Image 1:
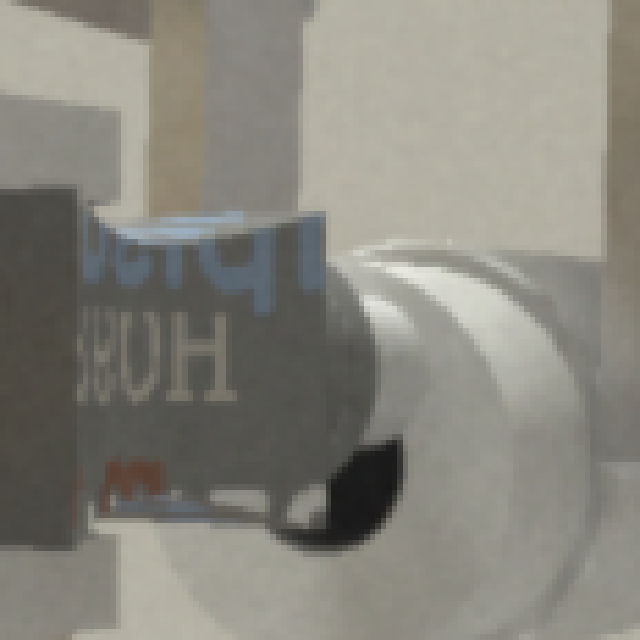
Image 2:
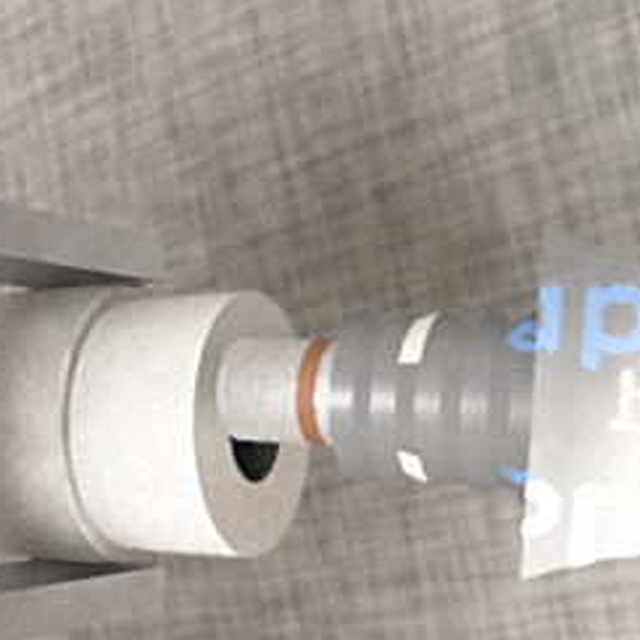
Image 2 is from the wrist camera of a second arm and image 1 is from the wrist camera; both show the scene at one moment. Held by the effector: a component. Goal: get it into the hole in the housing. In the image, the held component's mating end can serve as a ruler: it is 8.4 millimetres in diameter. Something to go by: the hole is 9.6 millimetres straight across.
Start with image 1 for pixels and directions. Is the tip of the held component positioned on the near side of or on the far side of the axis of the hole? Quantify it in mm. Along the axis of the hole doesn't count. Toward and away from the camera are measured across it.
3.2 mm to the near side

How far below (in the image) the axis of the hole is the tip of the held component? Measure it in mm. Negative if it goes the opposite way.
-5.0

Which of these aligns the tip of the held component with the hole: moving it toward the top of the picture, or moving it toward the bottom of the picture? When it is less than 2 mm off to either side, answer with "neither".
down

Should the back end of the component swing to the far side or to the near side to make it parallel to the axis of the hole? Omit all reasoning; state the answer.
near side
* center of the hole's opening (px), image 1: (320,463)
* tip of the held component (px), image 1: (362,371)
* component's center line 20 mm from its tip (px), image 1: (167,370)
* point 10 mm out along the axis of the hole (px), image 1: (238,468)
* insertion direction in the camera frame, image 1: [0.57, 0.00, 0.82]
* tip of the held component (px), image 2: (238,388)
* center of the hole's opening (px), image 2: (256,424)
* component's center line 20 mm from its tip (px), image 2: (484,400)
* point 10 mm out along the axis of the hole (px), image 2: (367,424)
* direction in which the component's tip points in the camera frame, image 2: [-0.81, -0.06, 0.58]
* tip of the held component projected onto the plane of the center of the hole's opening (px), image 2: (228,388)
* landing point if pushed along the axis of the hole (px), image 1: (369,371)
